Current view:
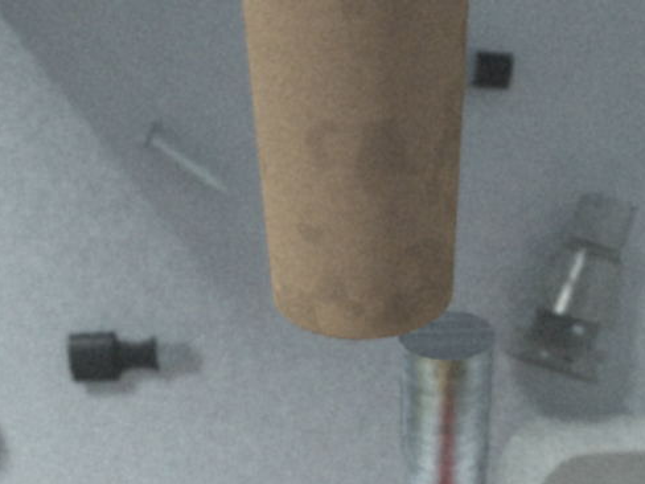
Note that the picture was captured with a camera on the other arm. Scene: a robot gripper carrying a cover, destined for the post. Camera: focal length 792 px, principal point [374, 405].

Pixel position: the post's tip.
[446, 333]
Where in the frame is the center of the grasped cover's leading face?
[363, 293]
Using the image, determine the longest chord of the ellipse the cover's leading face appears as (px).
179
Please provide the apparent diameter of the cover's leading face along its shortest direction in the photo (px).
90
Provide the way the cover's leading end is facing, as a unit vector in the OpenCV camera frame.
[0.01, 0.79, 0.61]
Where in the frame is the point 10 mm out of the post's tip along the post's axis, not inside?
[448, 218]
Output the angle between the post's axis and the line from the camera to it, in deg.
58.9
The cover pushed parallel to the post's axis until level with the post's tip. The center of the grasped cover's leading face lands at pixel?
[367, 375]
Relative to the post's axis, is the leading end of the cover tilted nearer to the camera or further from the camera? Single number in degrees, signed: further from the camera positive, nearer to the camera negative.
+1.8
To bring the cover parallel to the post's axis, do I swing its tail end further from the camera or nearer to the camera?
further
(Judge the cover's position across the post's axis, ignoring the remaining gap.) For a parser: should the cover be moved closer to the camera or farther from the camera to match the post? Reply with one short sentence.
It should be moved farther from the camera.
